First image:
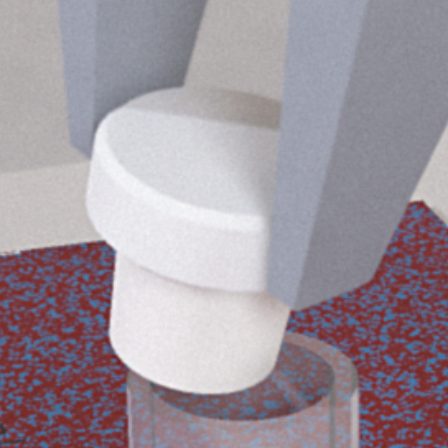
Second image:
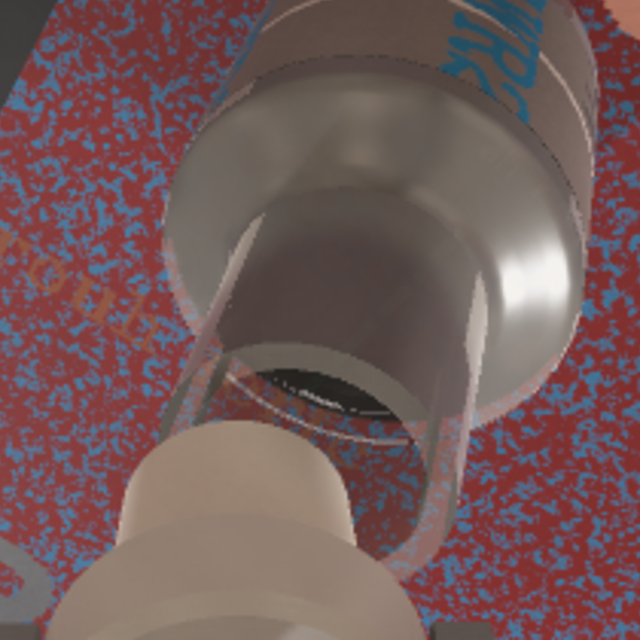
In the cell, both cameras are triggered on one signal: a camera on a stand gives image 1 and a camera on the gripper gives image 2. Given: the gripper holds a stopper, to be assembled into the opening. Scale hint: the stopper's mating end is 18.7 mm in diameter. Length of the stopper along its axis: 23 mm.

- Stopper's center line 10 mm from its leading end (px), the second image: (235,612)
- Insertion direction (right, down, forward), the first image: [0.05, 0.94, 0.35]
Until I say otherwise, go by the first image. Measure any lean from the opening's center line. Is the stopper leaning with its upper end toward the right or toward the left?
Its upper end is leaning toward the right.
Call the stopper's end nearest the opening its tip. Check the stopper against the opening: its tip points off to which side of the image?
Left
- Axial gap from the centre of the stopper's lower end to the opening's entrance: 3.1 mm
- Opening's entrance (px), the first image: (241,377)
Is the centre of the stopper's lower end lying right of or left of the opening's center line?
Left
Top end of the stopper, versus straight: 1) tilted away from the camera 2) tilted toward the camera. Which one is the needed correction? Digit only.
1
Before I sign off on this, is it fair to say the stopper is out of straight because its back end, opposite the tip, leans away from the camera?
No
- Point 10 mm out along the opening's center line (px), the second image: (277,565)
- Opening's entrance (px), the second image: (305,472)
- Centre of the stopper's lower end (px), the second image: (235,515)
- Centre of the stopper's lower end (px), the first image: (193,342)
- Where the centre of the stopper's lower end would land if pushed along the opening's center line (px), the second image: (245,488)
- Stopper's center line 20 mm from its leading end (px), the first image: (223,177)
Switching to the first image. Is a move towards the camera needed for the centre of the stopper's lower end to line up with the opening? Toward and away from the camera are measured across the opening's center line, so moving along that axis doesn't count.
Yes
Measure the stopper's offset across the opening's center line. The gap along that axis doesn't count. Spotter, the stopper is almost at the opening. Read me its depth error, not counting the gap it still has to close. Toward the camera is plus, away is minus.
-1.9 mm
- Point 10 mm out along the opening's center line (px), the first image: (240,288)
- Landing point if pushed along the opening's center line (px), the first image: (193,369)
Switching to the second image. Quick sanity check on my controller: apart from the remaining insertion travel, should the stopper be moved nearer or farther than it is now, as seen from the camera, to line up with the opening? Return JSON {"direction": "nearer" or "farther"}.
{"direction": "nearer"}
